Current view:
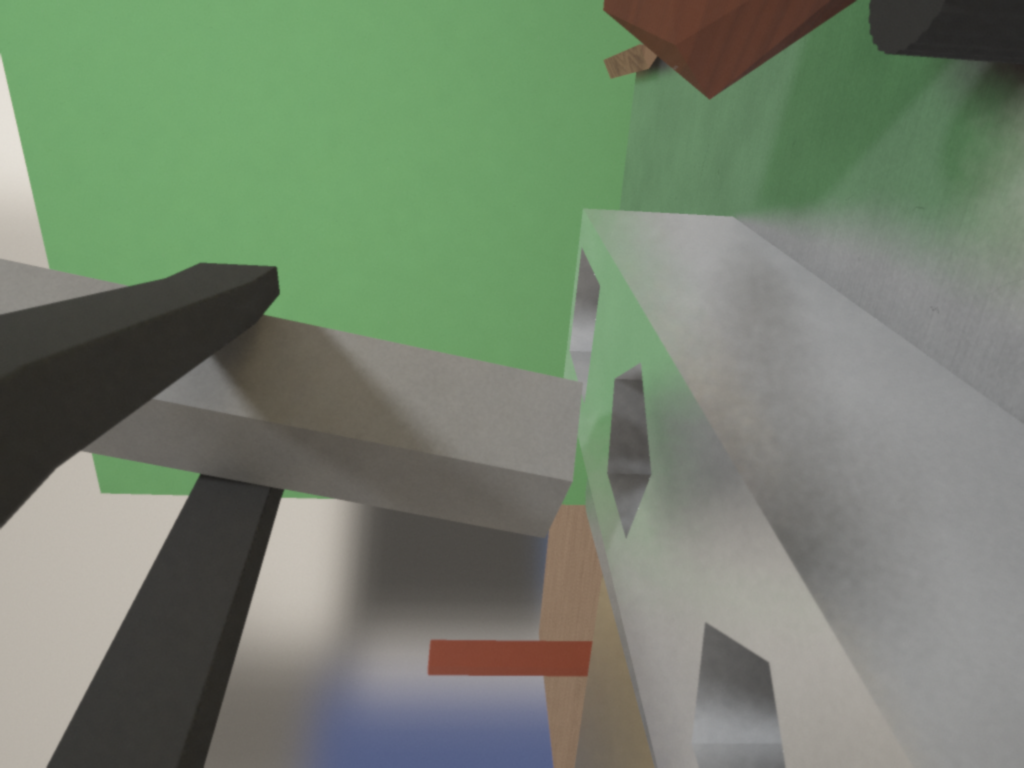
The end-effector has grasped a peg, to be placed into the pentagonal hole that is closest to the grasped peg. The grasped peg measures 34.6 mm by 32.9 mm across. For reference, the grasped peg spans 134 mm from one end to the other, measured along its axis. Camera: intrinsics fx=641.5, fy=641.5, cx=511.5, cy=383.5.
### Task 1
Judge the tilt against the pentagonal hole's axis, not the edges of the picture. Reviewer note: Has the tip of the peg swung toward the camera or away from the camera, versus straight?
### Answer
The tip has swung 2.7° away from the camera.
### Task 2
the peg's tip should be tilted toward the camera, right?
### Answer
yes
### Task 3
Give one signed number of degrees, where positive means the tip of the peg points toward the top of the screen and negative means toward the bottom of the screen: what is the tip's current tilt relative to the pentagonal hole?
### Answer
-9.5
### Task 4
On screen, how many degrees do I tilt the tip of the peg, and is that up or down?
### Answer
9.5°, up
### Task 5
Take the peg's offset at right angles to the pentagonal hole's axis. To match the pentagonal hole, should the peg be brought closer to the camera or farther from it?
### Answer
Closer
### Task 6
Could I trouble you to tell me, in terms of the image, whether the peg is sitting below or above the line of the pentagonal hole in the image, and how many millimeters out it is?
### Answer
Below, 2.4 mm
